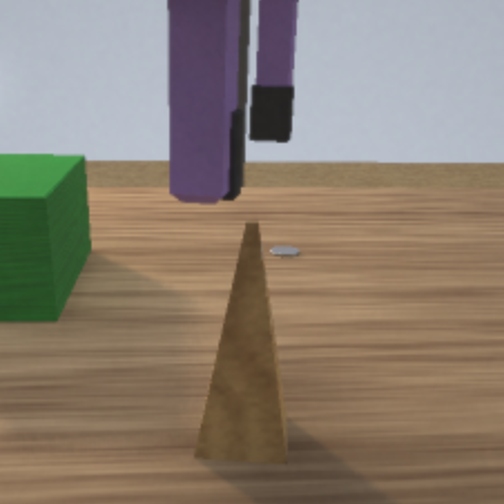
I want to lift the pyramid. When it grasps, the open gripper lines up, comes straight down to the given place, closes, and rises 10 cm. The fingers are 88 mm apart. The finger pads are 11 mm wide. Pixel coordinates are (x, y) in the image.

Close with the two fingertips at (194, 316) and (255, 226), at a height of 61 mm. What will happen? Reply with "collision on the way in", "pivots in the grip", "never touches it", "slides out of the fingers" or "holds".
holds
